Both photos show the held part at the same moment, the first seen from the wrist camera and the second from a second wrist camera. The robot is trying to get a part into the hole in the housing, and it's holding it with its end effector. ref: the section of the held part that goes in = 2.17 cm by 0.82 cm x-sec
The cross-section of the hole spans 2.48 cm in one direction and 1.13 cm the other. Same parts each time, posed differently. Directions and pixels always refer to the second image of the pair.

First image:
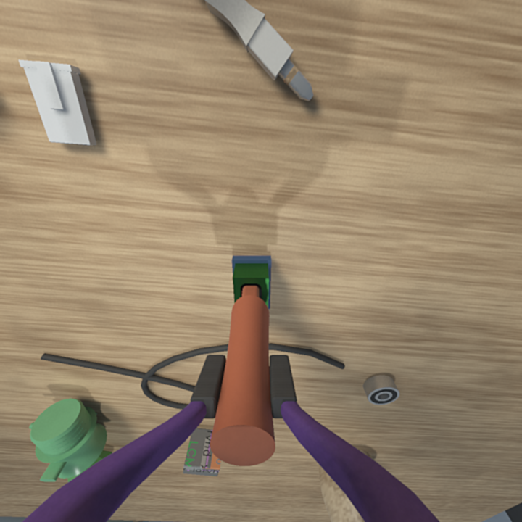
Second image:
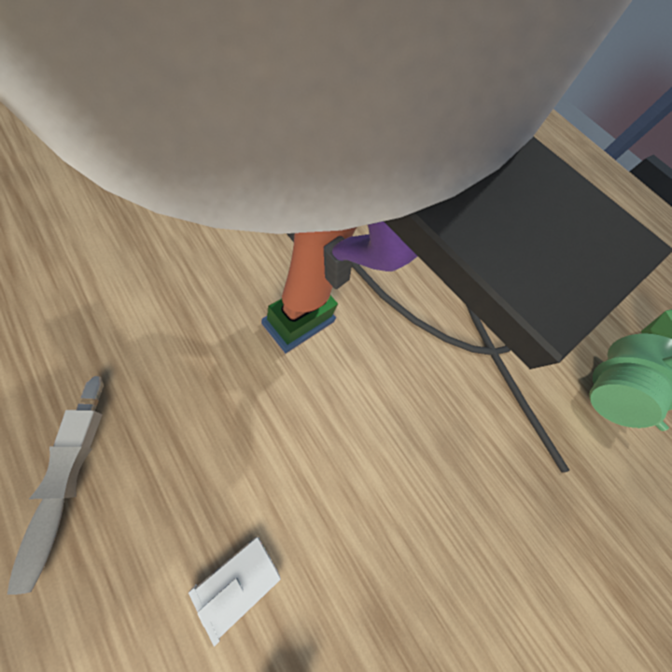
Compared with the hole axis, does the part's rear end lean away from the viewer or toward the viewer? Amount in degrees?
0°
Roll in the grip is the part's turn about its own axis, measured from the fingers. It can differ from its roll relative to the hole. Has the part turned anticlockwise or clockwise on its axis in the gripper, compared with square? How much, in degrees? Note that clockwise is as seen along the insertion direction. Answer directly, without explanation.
0°
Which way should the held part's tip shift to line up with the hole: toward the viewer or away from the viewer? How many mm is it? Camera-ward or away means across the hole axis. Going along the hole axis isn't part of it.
Away, 0.4 mm
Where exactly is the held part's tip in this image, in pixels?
[303, 304]
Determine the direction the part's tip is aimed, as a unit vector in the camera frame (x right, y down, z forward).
[-0.25, 0.43, 0.87]

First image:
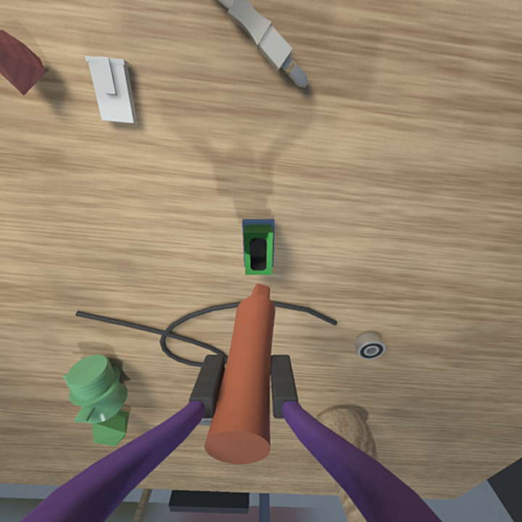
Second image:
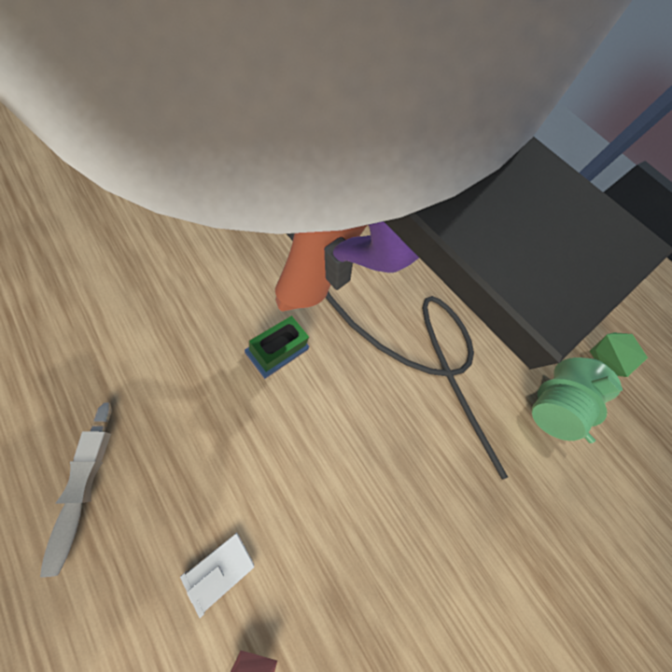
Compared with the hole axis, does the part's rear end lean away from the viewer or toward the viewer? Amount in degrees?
Toward, 1°
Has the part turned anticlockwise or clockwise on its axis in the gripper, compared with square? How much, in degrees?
Clockwise, 18°
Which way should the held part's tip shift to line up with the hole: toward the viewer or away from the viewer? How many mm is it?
Toward, 4.8 mm
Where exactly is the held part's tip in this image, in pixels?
[296, 301]
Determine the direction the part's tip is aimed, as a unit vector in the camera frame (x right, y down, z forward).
[-0.34, 0.40, 0.85]

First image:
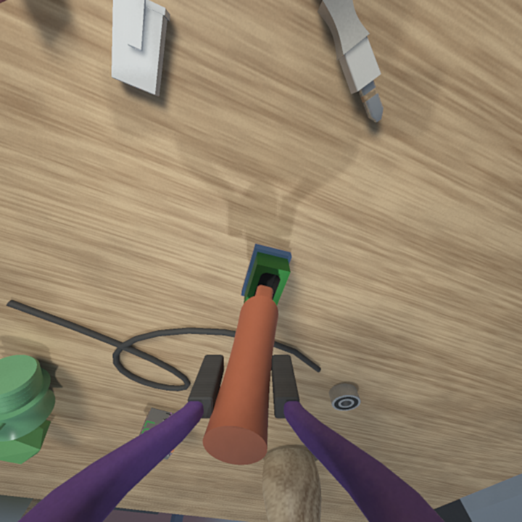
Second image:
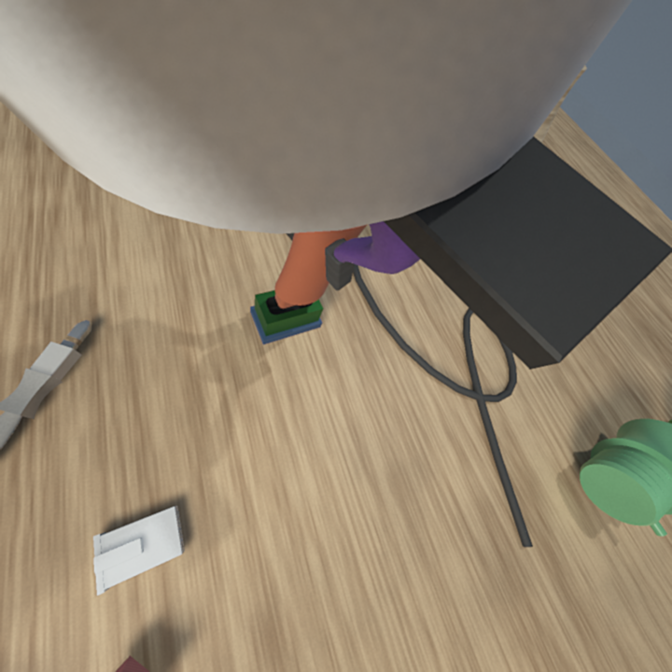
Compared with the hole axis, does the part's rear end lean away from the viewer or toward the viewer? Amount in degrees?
Toward, 4°
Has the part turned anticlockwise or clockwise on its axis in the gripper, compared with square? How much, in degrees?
Clockwise, 13°
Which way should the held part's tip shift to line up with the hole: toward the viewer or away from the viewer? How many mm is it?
Away, 0.3 mm
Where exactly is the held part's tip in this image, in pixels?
[296, 297]
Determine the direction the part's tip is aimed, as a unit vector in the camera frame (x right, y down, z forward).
[-0.34, 0.34, 0.88]
